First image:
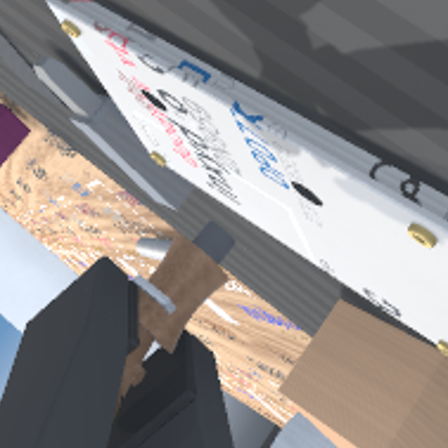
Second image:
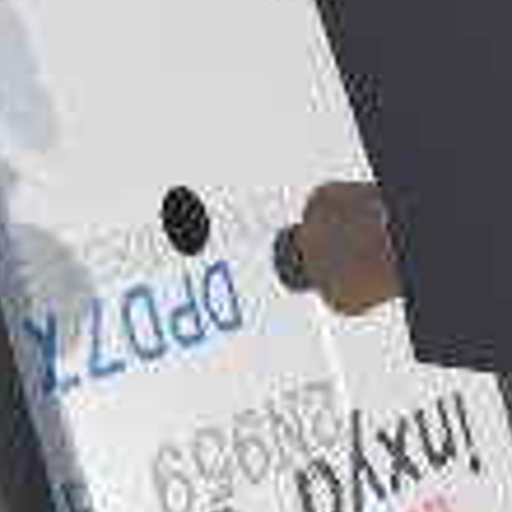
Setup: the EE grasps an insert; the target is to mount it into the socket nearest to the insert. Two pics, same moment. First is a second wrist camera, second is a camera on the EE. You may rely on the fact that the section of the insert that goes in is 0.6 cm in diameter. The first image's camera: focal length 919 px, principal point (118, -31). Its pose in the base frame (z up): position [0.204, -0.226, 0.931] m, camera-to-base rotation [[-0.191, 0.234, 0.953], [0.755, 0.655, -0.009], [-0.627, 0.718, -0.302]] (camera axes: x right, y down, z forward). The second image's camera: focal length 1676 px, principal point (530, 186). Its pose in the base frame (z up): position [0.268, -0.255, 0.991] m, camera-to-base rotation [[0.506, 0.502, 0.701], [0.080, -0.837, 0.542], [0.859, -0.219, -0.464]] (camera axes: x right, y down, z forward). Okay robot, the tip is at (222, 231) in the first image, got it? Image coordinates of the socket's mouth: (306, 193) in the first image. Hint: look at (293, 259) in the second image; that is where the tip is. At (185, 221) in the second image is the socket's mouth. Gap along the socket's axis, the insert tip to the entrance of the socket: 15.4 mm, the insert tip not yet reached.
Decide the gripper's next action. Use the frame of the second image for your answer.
Move the insert 5.9 mm up in the image and 6.3 mm away from the camera. Then slide it straight in.
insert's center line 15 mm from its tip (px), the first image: (167, 300)
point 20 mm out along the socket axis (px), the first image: (241, 284)
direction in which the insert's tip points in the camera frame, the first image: [0.66, -0.69, 0.31]
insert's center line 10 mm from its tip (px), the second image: (385, 240)
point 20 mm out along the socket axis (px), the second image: (356, 174)
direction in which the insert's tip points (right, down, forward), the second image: [-0.85, 0.19, 0.49]
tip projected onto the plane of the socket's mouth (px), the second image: (159, 293)
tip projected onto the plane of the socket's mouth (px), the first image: (273, 162)
